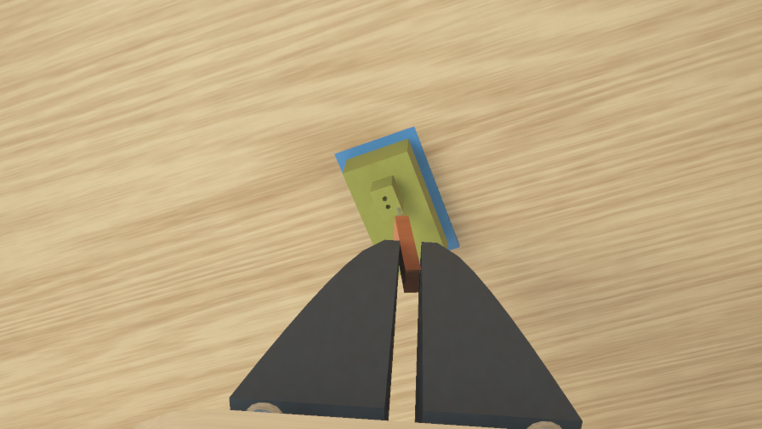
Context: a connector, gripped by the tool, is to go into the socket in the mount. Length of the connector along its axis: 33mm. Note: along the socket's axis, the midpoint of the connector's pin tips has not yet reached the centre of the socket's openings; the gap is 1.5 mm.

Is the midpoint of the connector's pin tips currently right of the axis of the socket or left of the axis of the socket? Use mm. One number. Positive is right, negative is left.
3.4
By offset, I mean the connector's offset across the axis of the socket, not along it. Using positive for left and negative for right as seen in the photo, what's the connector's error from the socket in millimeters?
-3.4 mm
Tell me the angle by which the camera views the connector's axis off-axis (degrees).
28
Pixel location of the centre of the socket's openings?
(386, 203)
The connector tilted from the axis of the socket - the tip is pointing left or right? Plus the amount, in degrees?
8 deg left
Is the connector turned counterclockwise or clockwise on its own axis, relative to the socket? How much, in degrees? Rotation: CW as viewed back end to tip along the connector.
23 deg clockwise
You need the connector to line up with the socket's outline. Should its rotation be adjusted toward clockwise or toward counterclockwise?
It should be adjusted toward counterclockwise.
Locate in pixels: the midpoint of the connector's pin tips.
(398, 213)
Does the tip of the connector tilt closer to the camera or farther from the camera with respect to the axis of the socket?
closer
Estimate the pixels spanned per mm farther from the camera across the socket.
3.4
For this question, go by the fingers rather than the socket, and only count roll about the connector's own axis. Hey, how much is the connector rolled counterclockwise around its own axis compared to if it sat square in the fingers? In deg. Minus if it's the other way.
0
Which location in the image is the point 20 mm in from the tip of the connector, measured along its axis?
(406, 251)
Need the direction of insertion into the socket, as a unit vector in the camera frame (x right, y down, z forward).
[0.06, -0.44, 0.90]
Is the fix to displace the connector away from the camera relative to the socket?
No
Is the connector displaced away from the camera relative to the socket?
Yes
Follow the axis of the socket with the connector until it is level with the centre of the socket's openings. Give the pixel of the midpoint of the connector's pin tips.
(398, 210)
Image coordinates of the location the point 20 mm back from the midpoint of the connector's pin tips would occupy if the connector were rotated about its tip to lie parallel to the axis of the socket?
(395, 248)
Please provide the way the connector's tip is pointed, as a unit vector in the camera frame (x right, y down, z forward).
[-0.07, -0.48, 0.88]
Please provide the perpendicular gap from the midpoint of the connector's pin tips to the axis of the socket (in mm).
3.9
